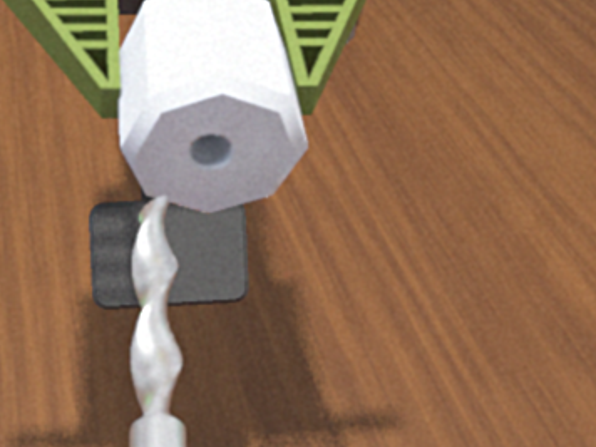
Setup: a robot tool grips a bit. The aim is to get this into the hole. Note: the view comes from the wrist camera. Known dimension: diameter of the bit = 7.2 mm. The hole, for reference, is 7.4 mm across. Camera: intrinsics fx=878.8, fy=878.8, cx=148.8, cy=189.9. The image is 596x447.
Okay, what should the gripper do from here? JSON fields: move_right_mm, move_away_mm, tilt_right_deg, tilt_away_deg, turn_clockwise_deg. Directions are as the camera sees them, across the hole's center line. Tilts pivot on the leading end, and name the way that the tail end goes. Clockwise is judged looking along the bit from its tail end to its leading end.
{"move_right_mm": 10.4, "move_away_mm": -1.6, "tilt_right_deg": 1, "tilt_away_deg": 3, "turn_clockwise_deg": 0}
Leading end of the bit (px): [153, 209]
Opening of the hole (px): [211, 152]
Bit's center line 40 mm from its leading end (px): [157, 416]
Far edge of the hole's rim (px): [211, 167]
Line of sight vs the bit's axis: 43°
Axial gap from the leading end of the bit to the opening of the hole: 11.0 mm
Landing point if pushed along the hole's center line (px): [151, 164]
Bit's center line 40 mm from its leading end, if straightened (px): [164, 424]
